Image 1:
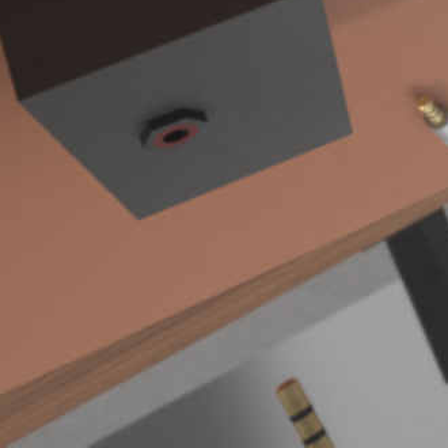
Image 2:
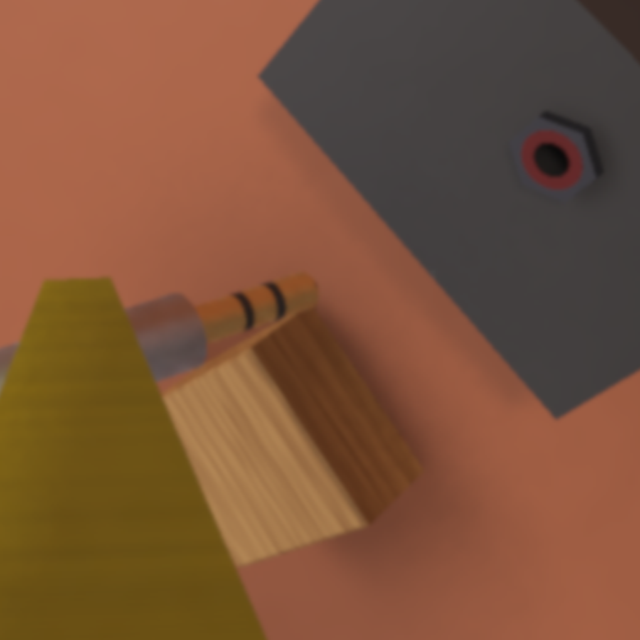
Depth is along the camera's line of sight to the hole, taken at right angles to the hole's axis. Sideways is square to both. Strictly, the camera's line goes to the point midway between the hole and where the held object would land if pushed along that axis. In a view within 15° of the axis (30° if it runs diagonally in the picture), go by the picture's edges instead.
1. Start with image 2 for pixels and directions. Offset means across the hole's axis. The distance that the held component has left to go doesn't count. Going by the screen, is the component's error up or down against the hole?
The error is up on the screen.
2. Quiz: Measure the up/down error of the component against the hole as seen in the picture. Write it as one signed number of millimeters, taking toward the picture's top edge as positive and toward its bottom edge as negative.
+4.2 mm
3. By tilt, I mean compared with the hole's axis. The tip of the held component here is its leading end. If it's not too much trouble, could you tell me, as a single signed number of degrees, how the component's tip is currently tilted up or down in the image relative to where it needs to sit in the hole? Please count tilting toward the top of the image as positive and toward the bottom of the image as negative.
-15°
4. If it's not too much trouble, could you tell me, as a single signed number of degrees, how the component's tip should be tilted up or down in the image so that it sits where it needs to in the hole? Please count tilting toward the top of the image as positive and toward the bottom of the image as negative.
+15°
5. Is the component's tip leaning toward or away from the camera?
It's leaning toward the camera.
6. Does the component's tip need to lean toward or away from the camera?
It needs to lean away from the camera.
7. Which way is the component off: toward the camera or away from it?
Away from the camera, 2.7 mm.
